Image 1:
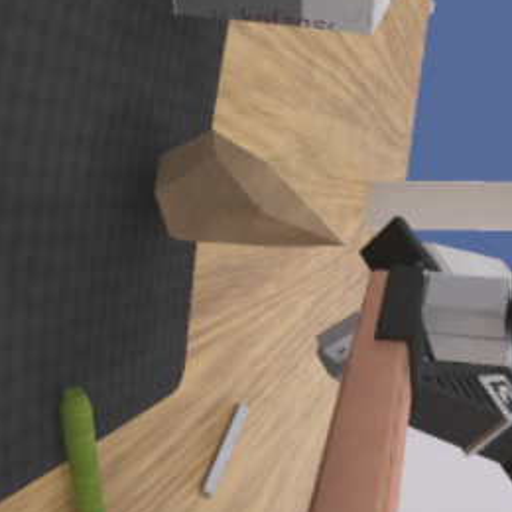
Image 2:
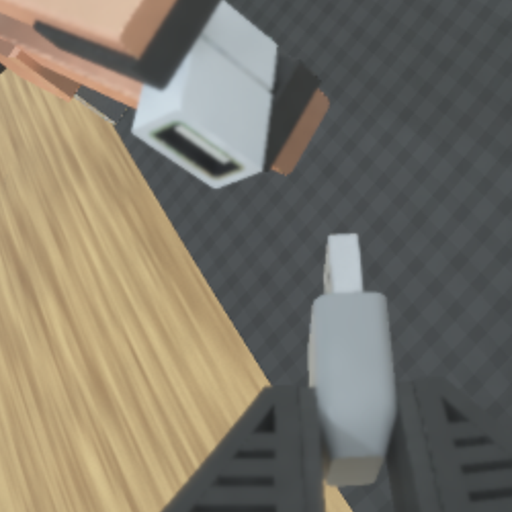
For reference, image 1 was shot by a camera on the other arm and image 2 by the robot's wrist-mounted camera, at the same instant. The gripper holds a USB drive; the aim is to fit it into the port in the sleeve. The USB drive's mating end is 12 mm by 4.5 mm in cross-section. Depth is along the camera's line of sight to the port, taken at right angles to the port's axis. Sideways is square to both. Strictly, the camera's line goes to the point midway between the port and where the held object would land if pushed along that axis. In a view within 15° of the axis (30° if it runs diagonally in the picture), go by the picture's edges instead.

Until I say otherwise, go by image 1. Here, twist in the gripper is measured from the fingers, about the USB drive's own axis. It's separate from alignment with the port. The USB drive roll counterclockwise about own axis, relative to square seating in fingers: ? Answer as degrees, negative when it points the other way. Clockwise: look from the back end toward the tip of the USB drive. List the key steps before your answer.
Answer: Across its tip, its midline runs from (318, 344) to (362, 316)
Square in the fingers, that would run from (318, 344) to (362, 316)
So it's rolled about 0°
Answer: 0

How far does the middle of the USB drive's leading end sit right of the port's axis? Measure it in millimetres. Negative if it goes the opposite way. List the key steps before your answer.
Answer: Tip at (340, 330), port at (474, 343)
Gap along the axis ≈ 1.6 mm
Pushed straight in, it lands at (338, 327)
Its miss has a component of 121.1 px left
Scale that way ≈ 4.45 px/mm
Offset = 121.1 / 4.45 = 27.2 mm
Answer: -27.2

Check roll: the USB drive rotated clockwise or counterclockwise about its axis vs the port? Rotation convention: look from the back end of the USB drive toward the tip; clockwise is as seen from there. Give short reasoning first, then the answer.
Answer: Across its tip, its midline runs from (318, 344) to (362, 316)
Matched to the port, that would run from (316, 327) to (365, 333)
So it's rolled about 40° clockwise
Answer: Clockwise

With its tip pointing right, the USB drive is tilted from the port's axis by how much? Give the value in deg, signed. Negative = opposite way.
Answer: -5

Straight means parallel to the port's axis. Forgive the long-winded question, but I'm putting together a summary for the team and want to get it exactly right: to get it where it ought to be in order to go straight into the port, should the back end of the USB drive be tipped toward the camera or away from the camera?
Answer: Toward

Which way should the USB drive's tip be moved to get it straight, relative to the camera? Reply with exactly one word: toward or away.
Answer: away

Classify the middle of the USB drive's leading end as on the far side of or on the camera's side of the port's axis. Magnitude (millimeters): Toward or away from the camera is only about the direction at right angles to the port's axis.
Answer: Far side, 16.1 mm

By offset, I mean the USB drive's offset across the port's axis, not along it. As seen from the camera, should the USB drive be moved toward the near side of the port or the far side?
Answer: near

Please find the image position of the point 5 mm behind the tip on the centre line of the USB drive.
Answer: (346, 336)

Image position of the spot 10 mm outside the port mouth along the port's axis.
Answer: (478, 361)

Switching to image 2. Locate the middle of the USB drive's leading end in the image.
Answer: (340, 255)

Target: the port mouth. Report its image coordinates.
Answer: (197, 151)

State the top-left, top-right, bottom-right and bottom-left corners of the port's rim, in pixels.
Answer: (151, 134), (177, 121), (242, 167), (215, 178)

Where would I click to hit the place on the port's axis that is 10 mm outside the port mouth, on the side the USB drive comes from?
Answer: (185, 214)

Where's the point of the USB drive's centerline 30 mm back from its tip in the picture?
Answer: (352, 434)

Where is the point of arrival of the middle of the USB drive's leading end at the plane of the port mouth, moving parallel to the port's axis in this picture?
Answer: (340, 246)

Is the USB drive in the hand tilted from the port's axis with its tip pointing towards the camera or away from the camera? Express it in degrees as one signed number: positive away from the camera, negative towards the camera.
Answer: 6

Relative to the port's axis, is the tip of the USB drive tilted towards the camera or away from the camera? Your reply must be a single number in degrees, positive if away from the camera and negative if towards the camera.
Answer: 6
